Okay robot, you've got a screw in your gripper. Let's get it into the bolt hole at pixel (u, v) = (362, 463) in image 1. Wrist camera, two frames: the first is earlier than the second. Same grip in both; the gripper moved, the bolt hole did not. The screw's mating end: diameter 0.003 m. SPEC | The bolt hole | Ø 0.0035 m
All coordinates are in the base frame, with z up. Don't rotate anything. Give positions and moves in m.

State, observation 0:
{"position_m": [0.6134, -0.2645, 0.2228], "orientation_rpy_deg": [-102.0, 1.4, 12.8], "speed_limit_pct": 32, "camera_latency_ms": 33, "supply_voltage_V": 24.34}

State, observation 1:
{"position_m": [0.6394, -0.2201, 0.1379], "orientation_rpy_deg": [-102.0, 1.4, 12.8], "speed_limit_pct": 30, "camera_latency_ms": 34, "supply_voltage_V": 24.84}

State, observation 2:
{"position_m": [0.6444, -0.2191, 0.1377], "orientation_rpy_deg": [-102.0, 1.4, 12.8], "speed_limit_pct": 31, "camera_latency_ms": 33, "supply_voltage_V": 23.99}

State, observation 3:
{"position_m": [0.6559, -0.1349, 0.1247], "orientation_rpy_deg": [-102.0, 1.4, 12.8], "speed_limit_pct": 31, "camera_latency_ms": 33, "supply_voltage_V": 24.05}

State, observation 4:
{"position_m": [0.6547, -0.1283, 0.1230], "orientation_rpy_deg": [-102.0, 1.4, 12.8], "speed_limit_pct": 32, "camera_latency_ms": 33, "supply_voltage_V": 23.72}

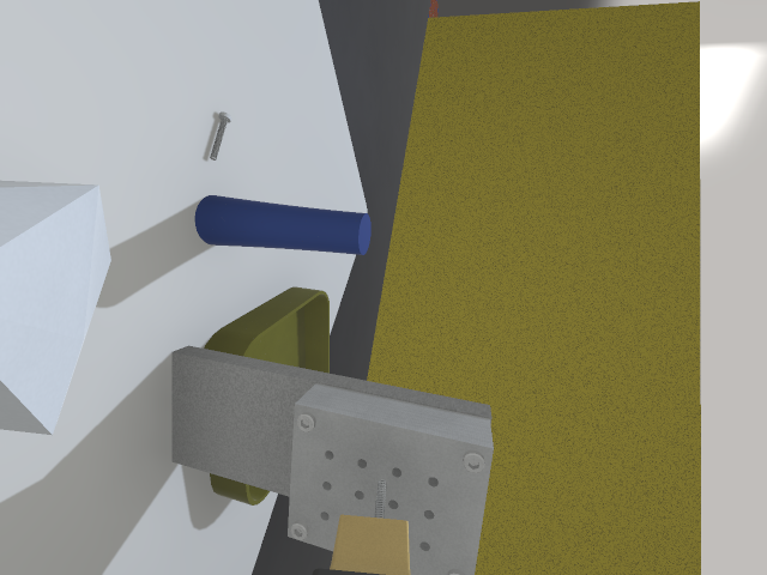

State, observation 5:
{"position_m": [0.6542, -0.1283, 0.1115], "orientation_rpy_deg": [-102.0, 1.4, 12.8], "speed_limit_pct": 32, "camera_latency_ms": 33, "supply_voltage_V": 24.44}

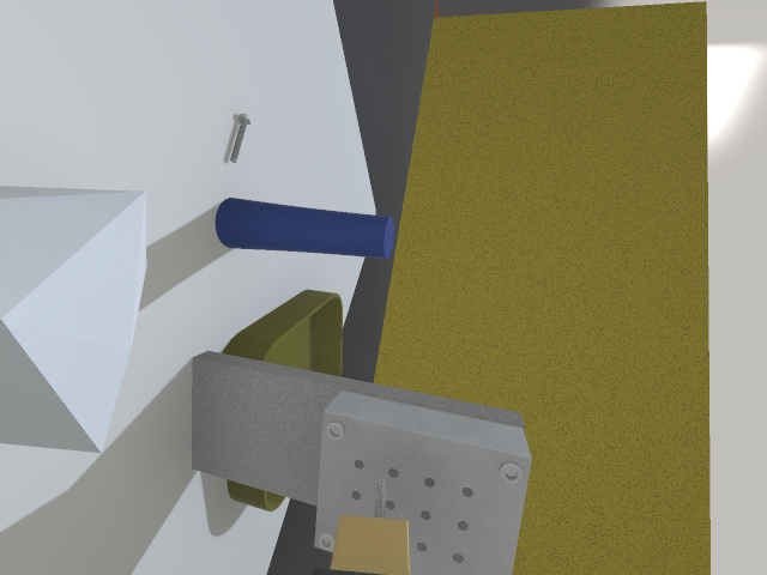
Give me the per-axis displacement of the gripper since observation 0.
[0.0408, 0.1362, -0.1113]

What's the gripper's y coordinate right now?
-0.1283
